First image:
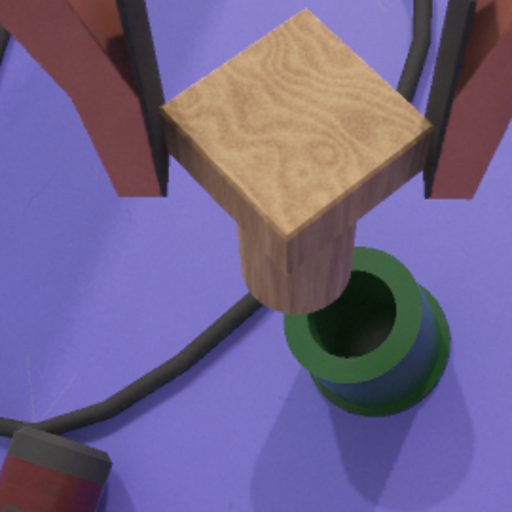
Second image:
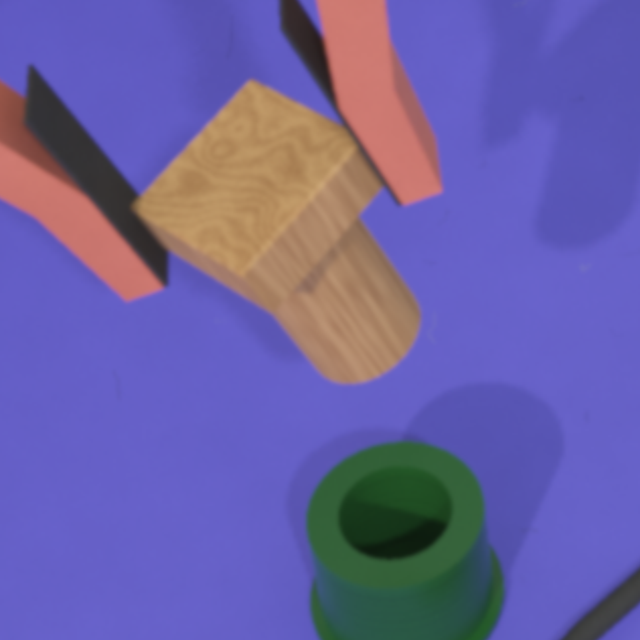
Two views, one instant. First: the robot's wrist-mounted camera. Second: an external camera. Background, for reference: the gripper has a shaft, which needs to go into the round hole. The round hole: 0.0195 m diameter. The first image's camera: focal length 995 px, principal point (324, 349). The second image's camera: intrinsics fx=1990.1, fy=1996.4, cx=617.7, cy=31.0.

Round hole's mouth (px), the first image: (351, 313)
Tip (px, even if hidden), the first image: (296, 268)
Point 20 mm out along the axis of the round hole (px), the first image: (325, 281)
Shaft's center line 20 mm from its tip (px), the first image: (296, 210)
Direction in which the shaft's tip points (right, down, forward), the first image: [-0.03, 0.38, 0.93]
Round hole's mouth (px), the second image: (395, 512)
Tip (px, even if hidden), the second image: (369, 338)
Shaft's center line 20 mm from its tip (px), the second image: (317, 267)
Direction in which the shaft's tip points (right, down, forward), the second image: [0.31, 0.64, 0.70]
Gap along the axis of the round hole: 38.8 mm
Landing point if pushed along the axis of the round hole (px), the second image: (393, 491)
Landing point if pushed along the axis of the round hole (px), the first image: (352, 333)
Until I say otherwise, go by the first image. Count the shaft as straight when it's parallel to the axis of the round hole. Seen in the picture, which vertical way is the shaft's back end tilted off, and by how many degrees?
Up, 6°
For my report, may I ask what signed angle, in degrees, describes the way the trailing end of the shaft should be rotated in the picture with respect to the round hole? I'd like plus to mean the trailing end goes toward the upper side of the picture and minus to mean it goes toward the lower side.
-6°
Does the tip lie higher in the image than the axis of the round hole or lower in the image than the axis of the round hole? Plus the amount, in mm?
4.4 mm lower
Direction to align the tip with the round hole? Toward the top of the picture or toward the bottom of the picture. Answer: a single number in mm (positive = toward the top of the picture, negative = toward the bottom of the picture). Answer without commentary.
4.4
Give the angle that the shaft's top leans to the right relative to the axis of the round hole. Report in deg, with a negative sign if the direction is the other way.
18
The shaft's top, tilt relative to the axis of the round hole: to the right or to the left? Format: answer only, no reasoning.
Right
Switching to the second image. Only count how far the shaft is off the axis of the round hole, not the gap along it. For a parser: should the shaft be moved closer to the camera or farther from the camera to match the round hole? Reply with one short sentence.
It should be moved closer to the camera.
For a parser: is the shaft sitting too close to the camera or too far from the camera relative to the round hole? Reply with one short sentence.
It is too far from the camera.
